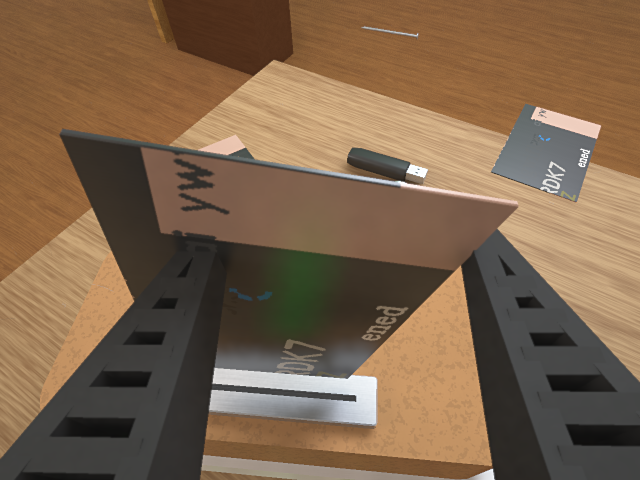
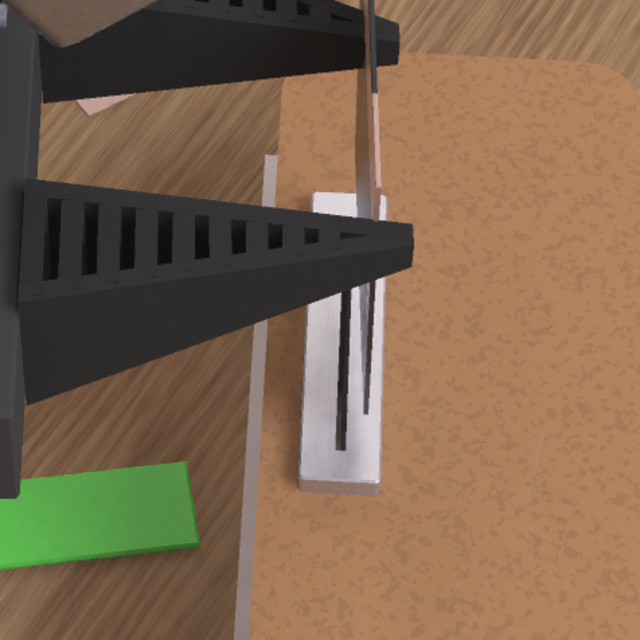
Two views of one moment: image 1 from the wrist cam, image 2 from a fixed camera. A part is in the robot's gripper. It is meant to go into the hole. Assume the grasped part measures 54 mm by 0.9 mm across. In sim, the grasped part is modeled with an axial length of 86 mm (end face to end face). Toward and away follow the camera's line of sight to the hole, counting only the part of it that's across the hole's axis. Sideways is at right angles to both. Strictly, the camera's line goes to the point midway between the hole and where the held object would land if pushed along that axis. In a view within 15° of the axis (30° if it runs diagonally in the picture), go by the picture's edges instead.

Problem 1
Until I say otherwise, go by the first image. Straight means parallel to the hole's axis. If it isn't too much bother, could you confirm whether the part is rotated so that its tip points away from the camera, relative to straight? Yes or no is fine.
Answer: Yes
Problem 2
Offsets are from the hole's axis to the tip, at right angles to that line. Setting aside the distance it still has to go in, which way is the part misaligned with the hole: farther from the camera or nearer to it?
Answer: Farther
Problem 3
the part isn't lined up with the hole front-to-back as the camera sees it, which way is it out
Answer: back, away from the camera
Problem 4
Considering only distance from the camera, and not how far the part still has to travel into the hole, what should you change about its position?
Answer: Move it closer to the camera
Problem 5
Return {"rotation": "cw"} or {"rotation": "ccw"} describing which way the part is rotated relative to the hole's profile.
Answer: {"rotation": "ccw"}
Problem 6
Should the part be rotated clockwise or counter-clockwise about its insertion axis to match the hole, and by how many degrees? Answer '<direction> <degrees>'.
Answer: clockwise 4
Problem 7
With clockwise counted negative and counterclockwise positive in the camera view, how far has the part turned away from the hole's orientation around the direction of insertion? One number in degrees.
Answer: +4°
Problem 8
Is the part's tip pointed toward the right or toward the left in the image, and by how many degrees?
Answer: Toward the left, 10°
